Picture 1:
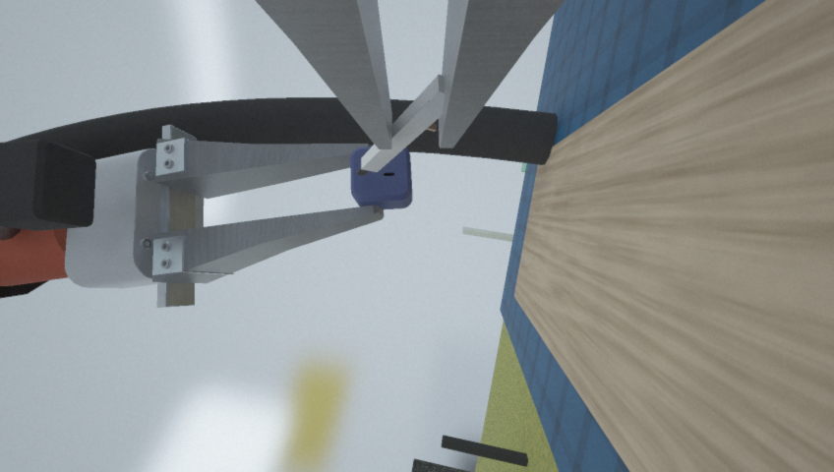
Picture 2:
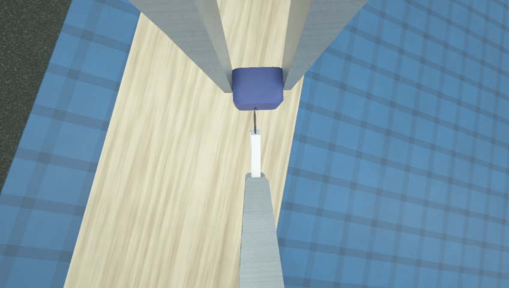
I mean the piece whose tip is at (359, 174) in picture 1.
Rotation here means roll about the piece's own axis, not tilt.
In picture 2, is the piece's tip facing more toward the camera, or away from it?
Toward
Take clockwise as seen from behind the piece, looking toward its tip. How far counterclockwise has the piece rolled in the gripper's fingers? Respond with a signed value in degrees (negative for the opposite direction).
-1
